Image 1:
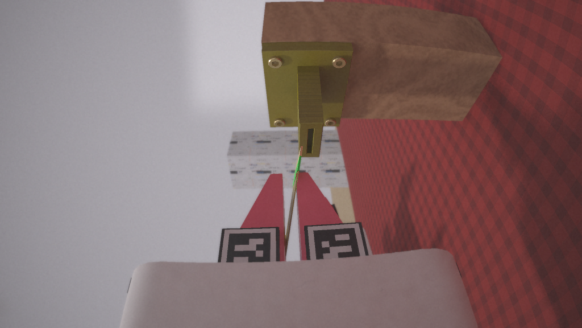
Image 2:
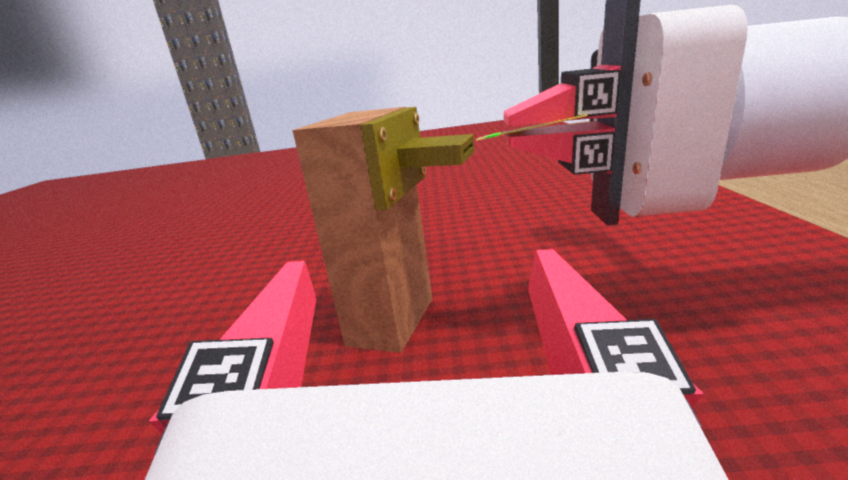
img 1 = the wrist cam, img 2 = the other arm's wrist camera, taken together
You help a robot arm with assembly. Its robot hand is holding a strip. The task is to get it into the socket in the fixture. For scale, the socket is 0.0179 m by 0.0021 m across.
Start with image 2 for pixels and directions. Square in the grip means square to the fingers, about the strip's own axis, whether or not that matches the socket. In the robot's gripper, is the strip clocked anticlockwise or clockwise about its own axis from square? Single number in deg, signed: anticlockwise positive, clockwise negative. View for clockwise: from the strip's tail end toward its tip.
-6
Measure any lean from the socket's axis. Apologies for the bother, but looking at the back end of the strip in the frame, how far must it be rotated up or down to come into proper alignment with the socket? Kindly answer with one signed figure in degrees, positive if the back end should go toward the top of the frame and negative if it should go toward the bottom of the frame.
-8°
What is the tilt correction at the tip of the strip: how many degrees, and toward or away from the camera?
5° toward the camera
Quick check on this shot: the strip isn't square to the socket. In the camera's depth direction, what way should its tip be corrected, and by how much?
Toward the camera, 5°
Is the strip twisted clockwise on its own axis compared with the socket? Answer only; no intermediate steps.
yes
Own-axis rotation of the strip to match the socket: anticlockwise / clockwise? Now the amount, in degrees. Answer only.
7° anticlockwise
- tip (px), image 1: (299, 156)
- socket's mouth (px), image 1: (310, 142)
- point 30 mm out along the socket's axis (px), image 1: (313, 213)
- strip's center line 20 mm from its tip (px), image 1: (292, 204)
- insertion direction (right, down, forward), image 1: [-0.01, -0.87, 0.49]
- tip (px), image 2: (481, 138)
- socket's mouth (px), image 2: (468, 148)
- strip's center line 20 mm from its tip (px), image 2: (524, 128)
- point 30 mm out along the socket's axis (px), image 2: (533, 144)
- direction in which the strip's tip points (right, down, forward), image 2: [-0.89, 0.10, 0.45]
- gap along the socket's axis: 7 mm
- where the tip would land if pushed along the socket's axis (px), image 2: (467, 138)
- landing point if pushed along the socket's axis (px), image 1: (298, 142)
